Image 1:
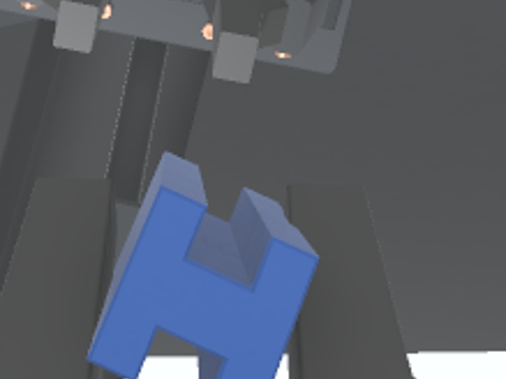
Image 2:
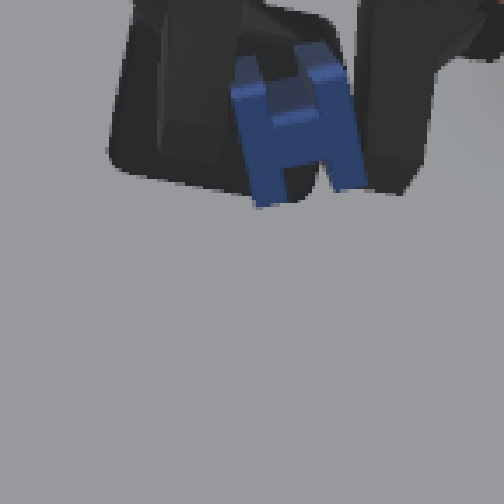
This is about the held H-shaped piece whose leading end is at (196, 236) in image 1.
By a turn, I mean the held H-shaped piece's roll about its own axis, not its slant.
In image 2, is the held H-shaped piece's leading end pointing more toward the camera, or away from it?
toward
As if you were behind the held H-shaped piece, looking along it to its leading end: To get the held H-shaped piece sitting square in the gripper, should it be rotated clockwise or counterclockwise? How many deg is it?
22.2° counterclockwise
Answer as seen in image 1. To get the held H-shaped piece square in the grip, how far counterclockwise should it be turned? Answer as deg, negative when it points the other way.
+22.2
